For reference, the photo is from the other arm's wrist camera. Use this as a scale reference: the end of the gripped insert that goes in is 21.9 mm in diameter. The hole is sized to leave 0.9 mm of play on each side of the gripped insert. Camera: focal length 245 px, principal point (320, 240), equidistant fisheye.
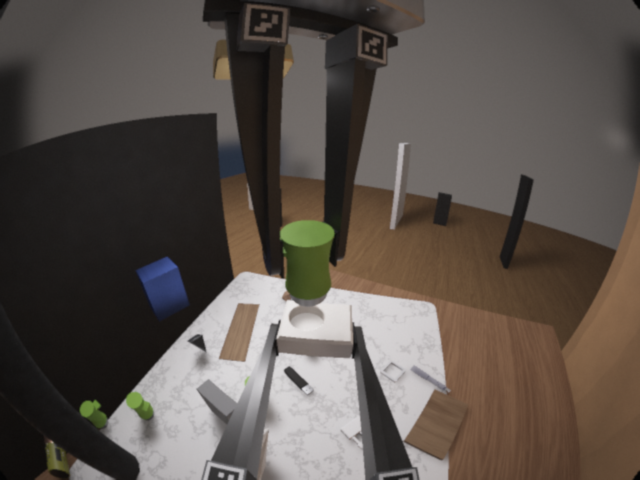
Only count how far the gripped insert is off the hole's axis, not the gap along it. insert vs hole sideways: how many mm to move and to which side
1.1 mm, left
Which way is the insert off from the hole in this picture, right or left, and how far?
Right, 1.1 mm
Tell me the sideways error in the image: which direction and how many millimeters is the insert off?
Right, 1.1 mm
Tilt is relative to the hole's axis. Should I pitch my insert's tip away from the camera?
No.
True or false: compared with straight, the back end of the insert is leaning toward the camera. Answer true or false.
true
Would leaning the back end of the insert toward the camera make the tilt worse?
Yes
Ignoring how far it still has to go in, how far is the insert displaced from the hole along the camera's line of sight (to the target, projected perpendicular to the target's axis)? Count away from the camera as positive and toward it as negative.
-4.3 mm
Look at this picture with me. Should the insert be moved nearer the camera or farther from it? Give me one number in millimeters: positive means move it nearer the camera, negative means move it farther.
-4.3 mm
